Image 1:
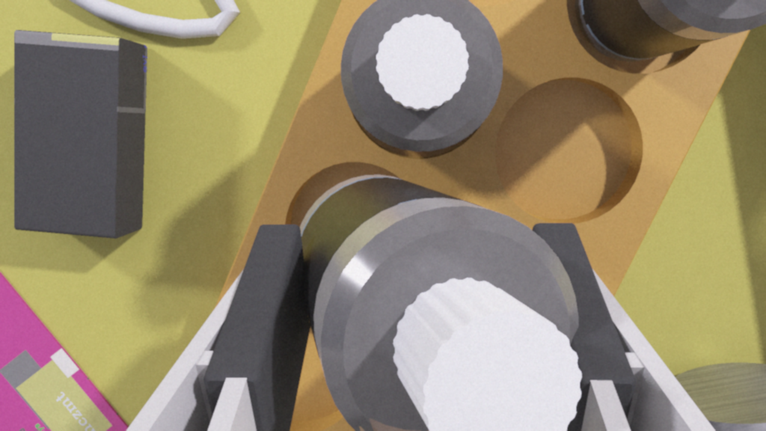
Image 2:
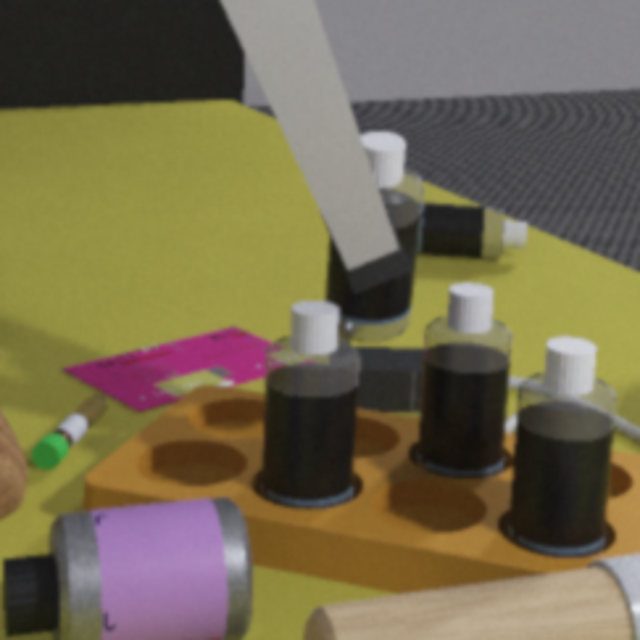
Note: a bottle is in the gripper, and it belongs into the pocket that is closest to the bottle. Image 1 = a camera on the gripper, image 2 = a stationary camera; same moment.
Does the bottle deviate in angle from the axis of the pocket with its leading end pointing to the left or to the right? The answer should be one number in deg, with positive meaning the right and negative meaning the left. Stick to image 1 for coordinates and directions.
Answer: -13.6
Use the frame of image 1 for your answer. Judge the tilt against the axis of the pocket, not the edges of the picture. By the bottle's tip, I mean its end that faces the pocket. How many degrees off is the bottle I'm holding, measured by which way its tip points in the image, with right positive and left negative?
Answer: -13.6°
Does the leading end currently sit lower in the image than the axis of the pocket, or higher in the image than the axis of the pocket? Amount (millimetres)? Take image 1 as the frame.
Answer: Higher, 3 mm
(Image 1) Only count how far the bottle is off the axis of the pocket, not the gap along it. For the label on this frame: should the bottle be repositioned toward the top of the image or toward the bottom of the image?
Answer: Bottom
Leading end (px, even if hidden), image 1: (372, 251)
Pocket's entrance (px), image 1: (354, 232)
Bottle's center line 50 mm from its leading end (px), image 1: (454, 339)
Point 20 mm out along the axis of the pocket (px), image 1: (346, 247)
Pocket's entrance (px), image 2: (348, 436)
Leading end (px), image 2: (366, 322)
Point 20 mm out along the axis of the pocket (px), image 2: (350, 379)
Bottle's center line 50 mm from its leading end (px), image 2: (378, 182)
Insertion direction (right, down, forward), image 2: [-0.05, 0.98, 0.19]
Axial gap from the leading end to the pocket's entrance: 42 mm
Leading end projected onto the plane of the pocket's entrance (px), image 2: (360, 445)
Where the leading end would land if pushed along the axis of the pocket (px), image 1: (383, 219)
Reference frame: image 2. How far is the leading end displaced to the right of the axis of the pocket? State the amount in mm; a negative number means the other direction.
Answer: +4
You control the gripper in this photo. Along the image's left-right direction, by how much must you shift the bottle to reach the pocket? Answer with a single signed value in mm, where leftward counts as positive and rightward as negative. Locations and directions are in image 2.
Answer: +4 mm
